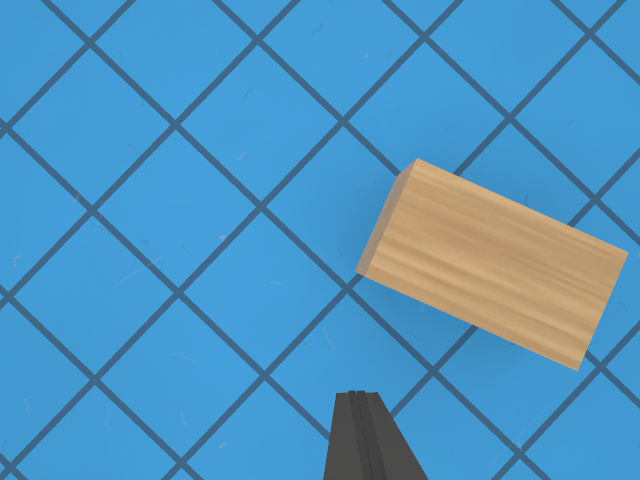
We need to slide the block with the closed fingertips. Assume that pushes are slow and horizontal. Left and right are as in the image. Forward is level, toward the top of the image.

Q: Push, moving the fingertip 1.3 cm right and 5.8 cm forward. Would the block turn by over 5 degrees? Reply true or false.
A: true

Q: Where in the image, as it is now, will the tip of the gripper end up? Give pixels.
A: (409, 171)

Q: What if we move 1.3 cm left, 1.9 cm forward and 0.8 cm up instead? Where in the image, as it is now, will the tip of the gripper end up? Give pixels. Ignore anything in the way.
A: (302, 336)

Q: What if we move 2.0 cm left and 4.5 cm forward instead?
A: (277, 226)
